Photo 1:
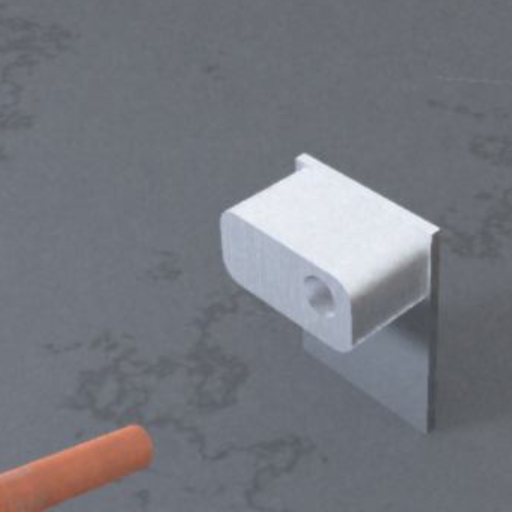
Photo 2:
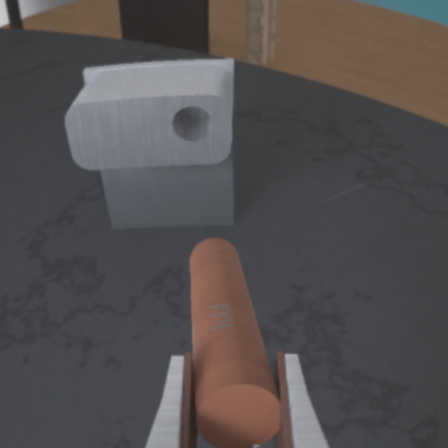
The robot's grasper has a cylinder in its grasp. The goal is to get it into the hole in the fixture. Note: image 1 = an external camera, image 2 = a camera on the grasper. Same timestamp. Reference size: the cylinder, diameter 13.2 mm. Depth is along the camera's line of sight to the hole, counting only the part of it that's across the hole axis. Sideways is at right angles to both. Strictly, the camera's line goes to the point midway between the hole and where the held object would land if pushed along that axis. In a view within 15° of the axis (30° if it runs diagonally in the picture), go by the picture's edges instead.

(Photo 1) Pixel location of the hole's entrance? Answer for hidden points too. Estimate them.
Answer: (319, 296)
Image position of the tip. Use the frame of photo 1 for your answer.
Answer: (137, 446)
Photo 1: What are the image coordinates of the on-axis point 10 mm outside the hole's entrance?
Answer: (298, 309)
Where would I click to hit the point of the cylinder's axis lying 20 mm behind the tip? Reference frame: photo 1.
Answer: (85, 467)
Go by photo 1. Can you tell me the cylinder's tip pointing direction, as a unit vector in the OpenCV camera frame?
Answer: [0.59, -0.04, 0.81]
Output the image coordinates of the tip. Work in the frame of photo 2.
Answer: (214, 260)
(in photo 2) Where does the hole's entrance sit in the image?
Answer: (192, 124)
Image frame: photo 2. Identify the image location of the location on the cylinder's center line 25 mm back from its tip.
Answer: (220, 300)
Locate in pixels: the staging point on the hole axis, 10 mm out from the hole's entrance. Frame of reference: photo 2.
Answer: (190, 134)
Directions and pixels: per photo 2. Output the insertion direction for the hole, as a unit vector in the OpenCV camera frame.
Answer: [-0.05, -0.77, 0.63]
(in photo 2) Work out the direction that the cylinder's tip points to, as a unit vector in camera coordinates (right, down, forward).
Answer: [-0.14, -0.50, 0.86]
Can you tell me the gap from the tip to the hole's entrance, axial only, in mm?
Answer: 87 mm
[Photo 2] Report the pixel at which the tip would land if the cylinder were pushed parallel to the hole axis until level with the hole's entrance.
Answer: (220, 122)
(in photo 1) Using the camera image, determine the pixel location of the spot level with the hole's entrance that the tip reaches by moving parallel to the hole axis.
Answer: (341, 310)
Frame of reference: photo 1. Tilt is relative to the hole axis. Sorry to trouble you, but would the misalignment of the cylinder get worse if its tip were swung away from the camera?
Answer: Yes
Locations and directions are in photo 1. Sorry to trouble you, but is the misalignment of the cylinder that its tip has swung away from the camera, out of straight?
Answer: Yes
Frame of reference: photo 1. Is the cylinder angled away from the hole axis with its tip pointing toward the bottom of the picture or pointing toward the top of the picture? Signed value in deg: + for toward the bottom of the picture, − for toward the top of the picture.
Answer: 9.8
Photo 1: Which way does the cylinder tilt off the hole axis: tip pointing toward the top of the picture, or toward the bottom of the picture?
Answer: down
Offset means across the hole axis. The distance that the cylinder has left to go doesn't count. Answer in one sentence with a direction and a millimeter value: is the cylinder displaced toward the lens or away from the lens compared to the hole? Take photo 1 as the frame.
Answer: It is displaced 8 mm toward the lens.
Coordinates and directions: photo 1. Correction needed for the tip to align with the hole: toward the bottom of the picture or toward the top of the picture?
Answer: up
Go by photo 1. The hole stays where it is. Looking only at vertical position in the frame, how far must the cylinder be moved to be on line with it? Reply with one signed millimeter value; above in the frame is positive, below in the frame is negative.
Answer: +8 mm
